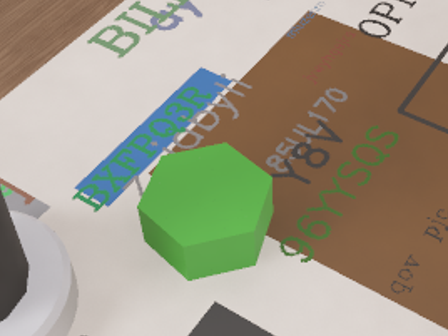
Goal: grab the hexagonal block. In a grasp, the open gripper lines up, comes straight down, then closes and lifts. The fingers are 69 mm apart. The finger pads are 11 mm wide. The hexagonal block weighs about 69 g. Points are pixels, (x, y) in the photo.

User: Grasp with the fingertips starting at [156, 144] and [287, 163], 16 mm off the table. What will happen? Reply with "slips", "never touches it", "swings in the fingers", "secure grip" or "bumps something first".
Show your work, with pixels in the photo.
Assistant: Way in: clear.
The fingers overlap it by 11 mm from their tips.
They meet a corner or a slope.
That's too steep for friction to hold.
Answer: slips
